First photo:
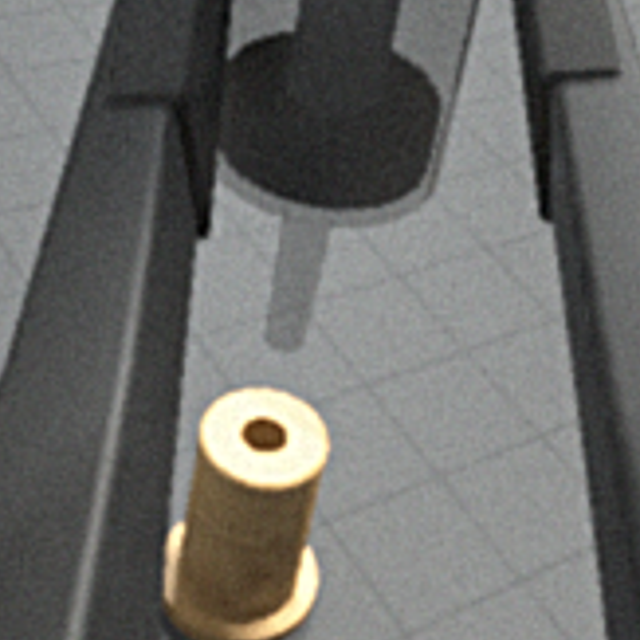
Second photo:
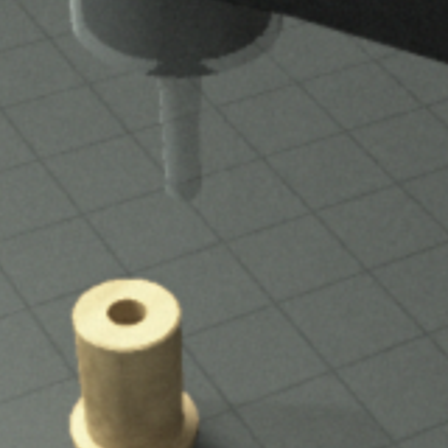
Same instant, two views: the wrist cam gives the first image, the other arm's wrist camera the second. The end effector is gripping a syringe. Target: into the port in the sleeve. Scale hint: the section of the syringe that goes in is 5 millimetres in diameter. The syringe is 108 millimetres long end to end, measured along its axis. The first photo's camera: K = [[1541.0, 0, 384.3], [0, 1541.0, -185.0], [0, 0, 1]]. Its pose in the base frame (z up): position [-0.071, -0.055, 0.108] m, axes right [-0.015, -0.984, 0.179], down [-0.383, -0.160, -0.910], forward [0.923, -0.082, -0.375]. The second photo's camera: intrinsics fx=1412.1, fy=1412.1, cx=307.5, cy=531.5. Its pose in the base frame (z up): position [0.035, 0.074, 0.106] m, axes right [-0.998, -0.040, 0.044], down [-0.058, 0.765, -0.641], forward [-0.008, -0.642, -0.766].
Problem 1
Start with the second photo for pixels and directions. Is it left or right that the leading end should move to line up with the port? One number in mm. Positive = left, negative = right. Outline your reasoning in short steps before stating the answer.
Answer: Leading end at (183, 190), port at (126, 312)
Gap along the axis ≈ 20.6 mm
Pushed straight in, it lands at (187, 319)
Its miss has a component of 60.0 px right
Scale that way ≈ 7.6 px/mm
Offset = 60.0 / 7.6 = 7.9 mm
Final answer: +7.9
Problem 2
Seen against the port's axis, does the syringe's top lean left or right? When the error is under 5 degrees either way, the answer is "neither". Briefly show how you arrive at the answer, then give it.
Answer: Leading end at (183, 190)
20 mm back along its center line: (178, 39)
If it were straight, that would be at (179, 39)
The difference has a component of 0.9 px left
At about 9.12 px/mm, that's 0.9 / 9.12 = 0.1 mm
Its top leans asin(0.1 / 20) = 0° that way
Final answer: neither
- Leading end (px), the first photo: (284, 338)
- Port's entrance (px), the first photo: (264, 435)
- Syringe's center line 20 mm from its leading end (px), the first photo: (316, 173)
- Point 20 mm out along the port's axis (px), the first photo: (293, 290)
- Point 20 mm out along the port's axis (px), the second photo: (117, 187)
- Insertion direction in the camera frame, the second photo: [-0.04, 0.64, 0.77]
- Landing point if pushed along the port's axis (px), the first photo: (254, 492)
